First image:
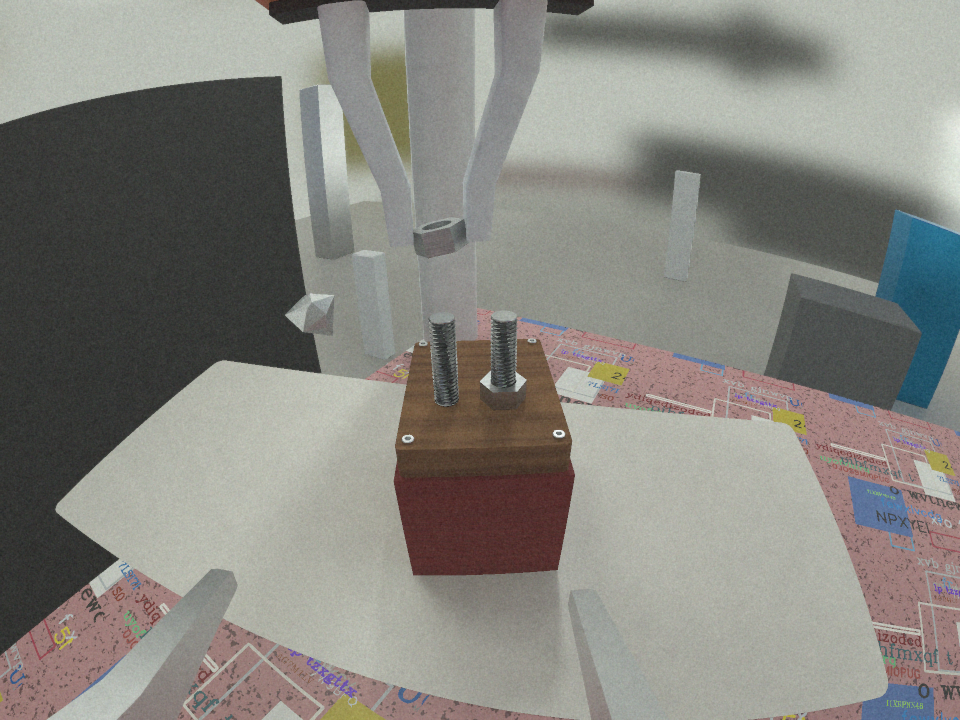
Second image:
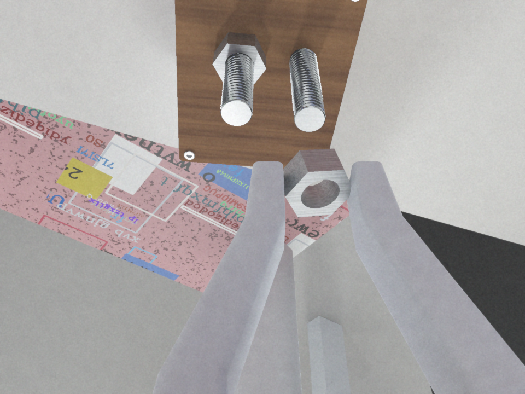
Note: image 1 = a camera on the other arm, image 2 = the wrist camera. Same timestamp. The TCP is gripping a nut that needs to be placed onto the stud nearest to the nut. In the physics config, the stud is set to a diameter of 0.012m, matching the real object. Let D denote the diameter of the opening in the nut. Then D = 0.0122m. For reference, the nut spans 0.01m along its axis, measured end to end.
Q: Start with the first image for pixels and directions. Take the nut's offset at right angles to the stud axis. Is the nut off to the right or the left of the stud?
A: It's off to the right.

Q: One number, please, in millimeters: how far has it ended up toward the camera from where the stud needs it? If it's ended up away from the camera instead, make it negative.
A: +1.9 mm

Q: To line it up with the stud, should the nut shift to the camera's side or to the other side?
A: the other side

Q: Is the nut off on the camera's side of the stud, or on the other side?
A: the camera's side

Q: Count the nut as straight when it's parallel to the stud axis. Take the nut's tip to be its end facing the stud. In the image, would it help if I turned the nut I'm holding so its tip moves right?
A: No

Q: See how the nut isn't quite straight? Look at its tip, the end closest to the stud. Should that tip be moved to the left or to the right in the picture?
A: Left
